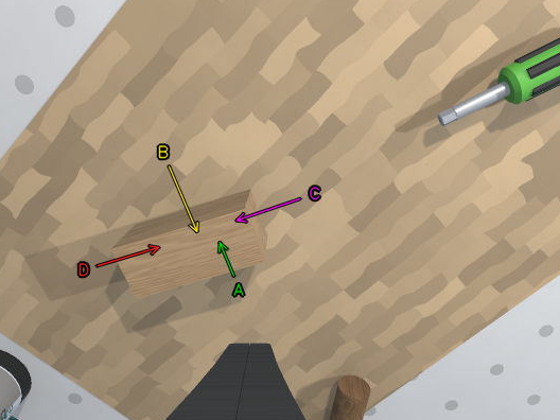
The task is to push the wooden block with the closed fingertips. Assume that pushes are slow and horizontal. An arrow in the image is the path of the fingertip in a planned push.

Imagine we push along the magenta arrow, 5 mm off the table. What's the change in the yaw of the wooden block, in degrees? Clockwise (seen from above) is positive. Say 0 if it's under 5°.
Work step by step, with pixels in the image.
The push goes from (300, 198) to (236, 220).
In the image, it goes mostly left.
The center of mass is at (195, 242). Projected to the push's height, it's at (200, 232).
The push's line passes through the center of mass.
Pushing left, through the center of mass, slides it with almost no turn.
Answer: 0
